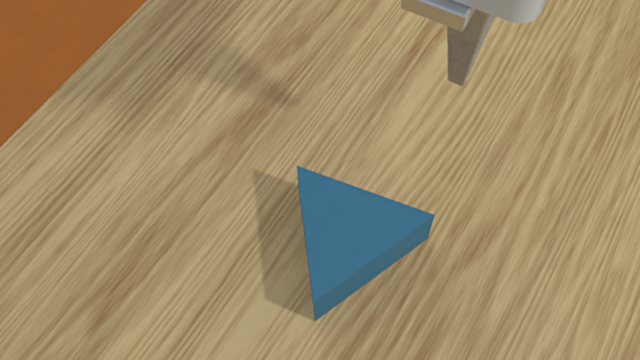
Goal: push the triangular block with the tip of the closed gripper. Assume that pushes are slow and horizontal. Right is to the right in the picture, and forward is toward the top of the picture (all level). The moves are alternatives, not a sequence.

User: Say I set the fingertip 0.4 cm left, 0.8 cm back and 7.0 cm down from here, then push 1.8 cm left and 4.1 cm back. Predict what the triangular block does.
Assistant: It slides, and turns clockwise by about 40° (seen from above).

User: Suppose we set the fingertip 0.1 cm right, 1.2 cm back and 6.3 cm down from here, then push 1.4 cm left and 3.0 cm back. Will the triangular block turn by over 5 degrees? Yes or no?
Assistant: Yes

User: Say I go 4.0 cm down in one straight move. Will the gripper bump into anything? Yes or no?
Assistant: No

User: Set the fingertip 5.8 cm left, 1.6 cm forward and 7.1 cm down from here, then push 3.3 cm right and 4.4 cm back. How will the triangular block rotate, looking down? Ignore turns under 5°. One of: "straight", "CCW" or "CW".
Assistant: CW

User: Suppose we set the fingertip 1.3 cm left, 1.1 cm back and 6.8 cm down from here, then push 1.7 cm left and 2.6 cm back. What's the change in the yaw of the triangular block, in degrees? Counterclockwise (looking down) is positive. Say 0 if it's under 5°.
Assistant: -22

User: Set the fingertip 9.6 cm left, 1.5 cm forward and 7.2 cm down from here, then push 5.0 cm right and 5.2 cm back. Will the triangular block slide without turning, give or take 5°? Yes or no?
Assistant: No

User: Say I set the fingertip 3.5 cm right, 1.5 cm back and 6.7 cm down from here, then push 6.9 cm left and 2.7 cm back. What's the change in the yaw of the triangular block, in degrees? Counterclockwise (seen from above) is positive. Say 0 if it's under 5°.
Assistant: -35
